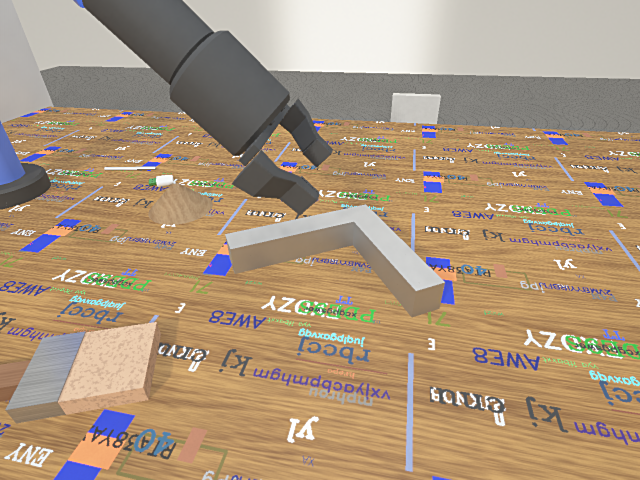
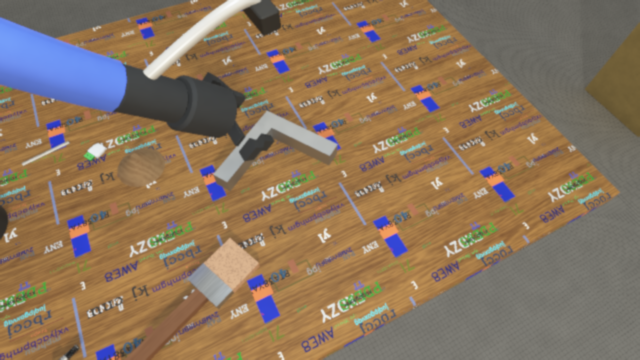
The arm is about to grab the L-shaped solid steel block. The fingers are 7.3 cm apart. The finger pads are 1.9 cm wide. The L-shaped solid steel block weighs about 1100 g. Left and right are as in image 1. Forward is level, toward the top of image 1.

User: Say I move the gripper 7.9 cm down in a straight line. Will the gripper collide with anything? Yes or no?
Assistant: Yes
